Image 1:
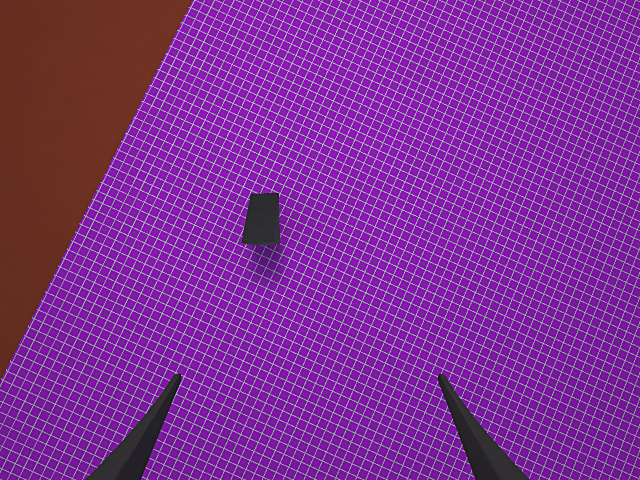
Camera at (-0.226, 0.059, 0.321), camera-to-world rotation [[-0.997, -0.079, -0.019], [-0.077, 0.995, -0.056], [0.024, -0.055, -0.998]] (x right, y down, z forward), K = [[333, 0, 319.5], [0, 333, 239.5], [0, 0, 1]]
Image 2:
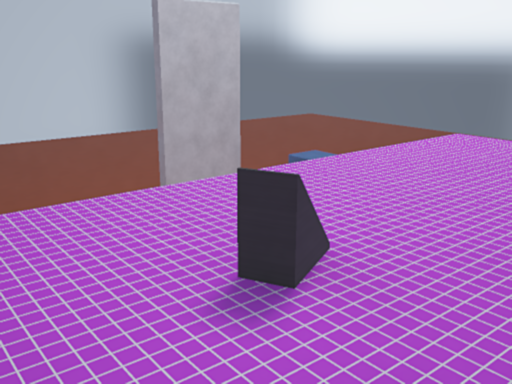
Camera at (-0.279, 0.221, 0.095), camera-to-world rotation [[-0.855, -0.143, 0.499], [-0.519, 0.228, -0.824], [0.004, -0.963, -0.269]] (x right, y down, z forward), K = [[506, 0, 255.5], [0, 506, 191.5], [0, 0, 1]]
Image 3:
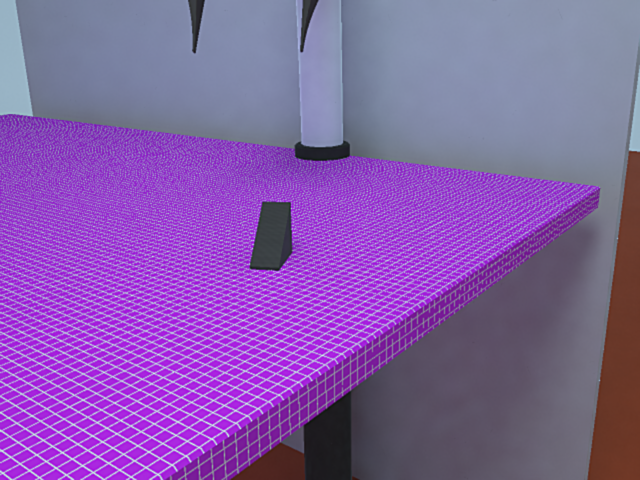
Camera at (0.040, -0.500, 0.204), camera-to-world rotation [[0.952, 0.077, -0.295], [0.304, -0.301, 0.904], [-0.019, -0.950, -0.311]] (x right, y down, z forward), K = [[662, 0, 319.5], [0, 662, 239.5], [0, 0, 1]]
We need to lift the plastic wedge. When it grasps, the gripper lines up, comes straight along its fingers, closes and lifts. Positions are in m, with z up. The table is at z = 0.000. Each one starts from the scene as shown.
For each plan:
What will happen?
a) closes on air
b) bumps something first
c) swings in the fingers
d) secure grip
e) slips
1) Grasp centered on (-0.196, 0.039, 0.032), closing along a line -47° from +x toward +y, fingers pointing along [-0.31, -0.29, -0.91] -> e
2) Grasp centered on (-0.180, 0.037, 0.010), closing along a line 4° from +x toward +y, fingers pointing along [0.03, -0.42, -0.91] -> d
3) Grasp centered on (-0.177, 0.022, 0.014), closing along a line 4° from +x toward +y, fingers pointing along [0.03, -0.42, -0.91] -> d
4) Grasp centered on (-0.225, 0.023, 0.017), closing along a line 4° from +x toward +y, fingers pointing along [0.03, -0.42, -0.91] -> b
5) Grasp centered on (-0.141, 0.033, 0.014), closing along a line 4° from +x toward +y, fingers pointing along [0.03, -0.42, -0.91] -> d
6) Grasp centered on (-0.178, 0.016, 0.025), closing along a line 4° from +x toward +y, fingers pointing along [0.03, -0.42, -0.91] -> a
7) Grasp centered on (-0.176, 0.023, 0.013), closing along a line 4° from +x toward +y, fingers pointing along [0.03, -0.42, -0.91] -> d
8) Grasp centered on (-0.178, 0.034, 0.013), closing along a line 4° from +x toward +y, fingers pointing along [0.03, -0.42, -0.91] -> d
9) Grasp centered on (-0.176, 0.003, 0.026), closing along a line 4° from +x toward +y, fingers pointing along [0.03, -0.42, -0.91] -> a
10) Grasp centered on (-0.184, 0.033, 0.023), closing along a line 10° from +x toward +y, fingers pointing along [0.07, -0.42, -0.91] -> d
